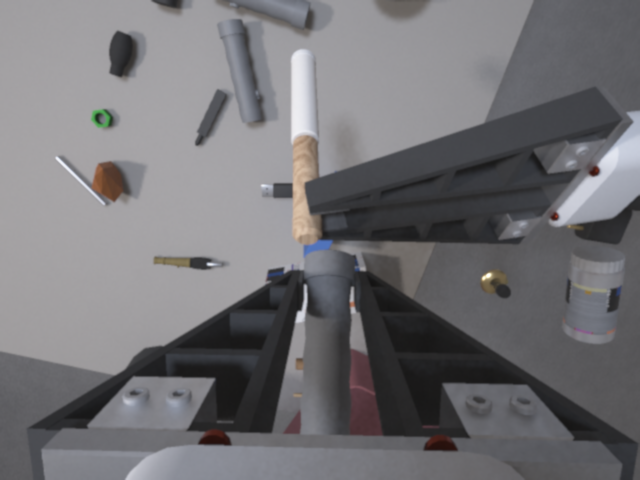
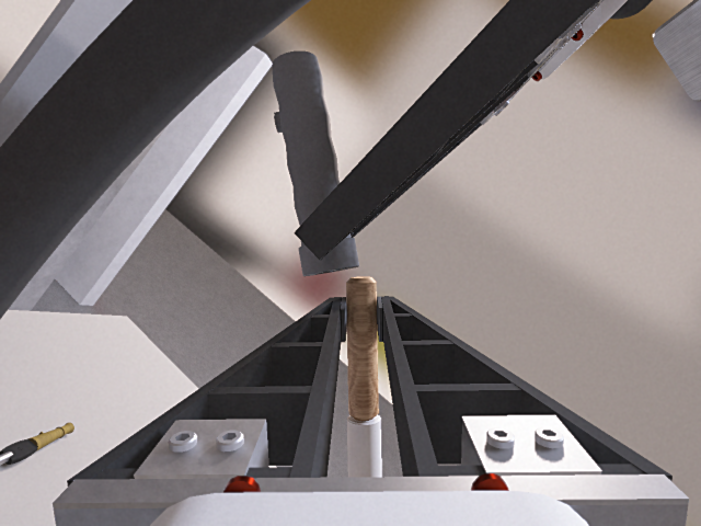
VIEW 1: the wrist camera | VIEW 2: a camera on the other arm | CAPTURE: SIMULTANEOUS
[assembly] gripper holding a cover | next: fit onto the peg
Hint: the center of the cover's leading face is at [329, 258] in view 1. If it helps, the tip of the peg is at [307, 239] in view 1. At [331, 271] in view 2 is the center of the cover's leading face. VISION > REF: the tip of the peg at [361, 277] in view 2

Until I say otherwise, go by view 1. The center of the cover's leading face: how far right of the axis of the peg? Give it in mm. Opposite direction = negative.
9.5
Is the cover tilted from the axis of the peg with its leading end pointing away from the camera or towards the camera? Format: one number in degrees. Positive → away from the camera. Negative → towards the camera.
-9
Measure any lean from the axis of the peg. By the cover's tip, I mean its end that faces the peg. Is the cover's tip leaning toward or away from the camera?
It's leaning toward the camera.
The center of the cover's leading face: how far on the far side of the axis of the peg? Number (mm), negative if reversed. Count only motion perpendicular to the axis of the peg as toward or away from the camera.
12.0
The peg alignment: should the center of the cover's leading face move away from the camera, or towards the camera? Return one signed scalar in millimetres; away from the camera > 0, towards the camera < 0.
-12.0
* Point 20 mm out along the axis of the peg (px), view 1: [308, 281]
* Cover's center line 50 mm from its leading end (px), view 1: [326, 374]
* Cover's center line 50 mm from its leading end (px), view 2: [309, 148]
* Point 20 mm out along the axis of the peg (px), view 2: [360, 229]
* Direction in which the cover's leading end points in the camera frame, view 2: [0.17, 0.98, -0.04]
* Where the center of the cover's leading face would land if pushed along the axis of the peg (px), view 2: [331, 279]
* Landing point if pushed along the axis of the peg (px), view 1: [329, 252]
